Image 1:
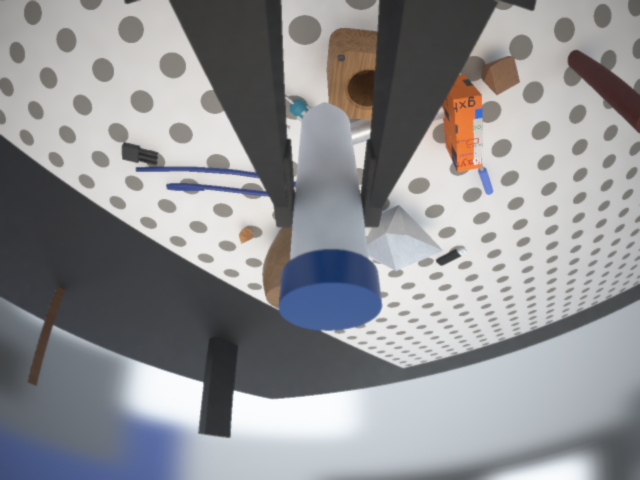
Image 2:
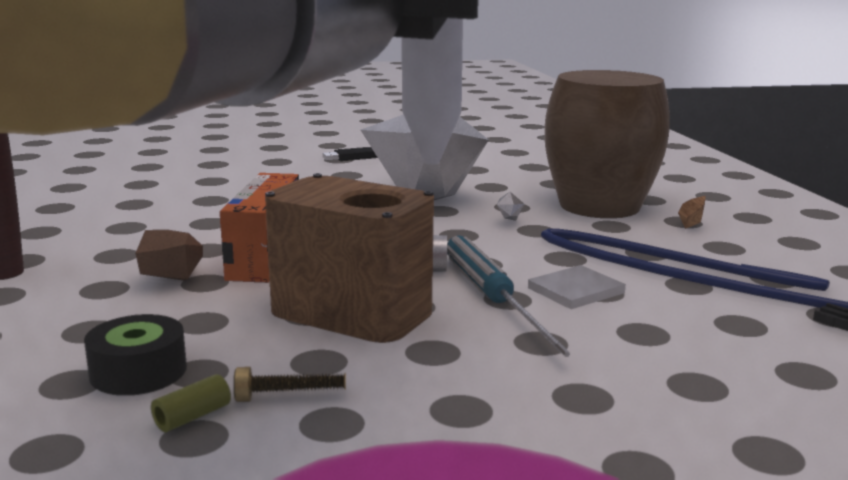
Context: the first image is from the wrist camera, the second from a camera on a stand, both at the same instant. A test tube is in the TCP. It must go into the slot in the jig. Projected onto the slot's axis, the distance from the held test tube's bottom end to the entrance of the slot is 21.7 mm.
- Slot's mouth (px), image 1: (368, 89)
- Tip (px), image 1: (324, 107)
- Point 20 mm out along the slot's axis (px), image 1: (372, 102)
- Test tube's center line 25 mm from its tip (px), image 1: (325, 125)
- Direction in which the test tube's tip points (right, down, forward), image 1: [0.00, -0.77, 0.64]
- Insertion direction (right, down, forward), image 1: [0.00, -0.80, 0.60]
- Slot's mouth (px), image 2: (372, 198)
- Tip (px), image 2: (431, 162)
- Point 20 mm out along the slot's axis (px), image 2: (372, 160)
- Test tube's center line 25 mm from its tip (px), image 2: (431, 113)
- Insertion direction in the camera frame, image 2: [-0.01, 0.94, 0.34]
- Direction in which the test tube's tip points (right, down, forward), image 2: [0.00, 0.93, 0.37]
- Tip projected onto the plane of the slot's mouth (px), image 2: (431, 204)
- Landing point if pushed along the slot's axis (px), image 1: (324, 92)
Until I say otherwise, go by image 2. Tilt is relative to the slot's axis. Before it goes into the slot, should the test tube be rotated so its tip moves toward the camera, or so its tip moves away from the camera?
It should be rotated so its tip moves toward the camera.
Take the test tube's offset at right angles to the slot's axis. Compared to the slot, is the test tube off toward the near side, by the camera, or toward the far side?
Toward the near side, 10.6 mm.
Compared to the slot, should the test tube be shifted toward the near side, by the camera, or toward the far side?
Toward the far side, 10.6 mm.
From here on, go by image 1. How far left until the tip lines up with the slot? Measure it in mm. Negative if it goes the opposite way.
-31.5
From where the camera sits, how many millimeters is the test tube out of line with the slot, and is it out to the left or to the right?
31.5 mm, to the left
